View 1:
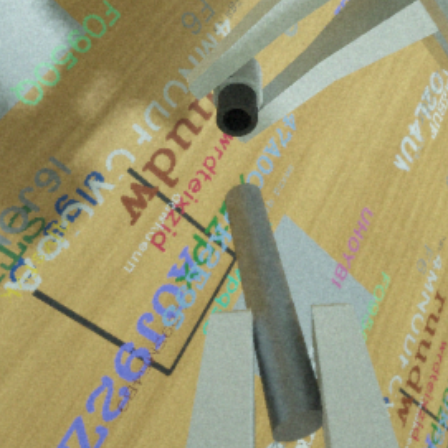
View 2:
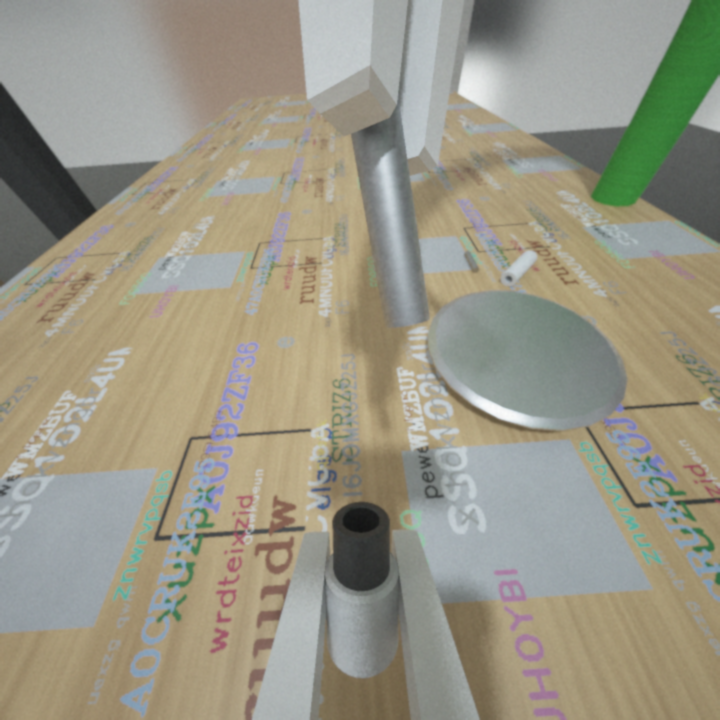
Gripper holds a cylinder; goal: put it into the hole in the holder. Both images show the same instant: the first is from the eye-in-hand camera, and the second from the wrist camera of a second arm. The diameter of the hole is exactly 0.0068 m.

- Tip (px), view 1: (242, 196)
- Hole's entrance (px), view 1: (236, 120)
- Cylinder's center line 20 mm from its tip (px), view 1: (273, 318)
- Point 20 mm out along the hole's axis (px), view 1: (234, 179)
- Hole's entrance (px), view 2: (361, 518)
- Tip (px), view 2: (407, 322)
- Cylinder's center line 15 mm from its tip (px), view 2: (388, 207)
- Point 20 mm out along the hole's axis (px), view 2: (359, 410)
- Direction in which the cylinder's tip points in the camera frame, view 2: [0.20, 0.96, 0.22]
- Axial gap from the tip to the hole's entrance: 0.0348 m
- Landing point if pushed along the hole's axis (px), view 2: (406, 552)
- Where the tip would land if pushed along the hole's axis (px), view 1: (244, 85)
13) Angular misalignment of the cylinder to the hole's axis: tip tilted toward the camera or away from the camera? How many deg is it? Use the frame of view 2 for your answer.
Away, 8 degrees
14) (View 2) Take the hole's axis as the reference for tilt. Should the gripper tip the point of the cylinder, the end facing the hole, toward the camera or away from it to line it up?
Toward the camera
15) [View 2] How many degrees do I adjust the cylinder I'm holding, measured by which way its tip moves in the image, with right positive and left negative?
-10°
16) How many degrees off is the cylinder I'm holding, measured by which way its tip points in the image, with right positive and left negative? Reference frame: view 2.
10°
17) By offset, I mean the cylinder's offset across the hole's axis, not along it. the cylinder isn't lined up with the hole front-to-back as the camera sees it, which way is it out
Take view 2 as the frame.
forward, toward the camera
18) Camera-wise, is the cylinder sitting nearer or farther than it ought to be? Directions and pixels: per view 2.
nearer
